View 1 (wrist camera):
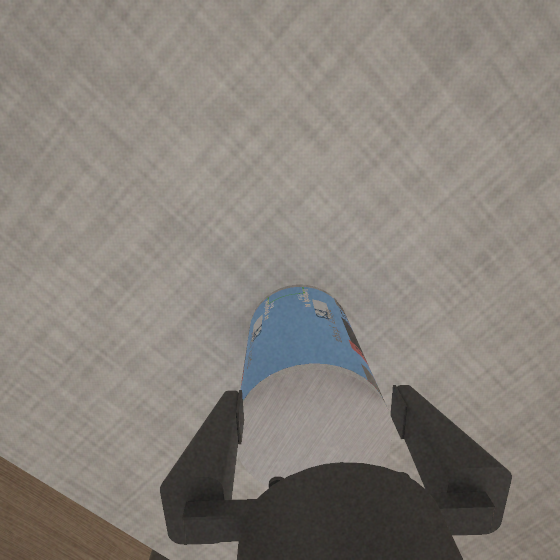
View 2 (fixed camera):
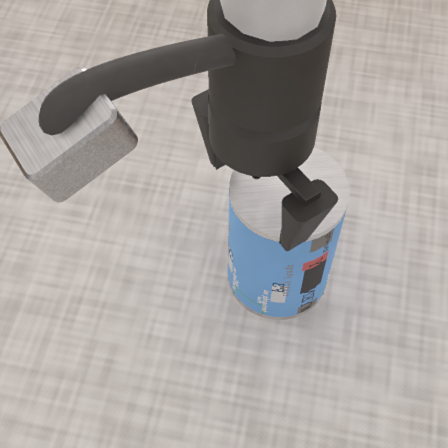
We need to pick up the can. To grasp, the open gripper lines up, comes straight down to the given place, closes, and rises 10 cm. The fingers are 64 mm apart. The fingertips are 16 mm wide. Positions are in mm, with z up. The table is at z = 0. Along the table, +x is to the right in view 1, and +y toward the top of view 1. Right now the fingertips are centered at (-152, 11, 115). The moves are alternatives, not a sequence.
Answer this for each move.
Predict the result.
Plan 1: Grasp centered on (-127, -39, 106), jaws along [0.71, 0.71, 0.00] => It slips out as the fingers close.
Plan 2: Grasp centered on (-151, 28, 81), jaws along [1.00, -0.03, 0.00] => It slips out as the fingers close.
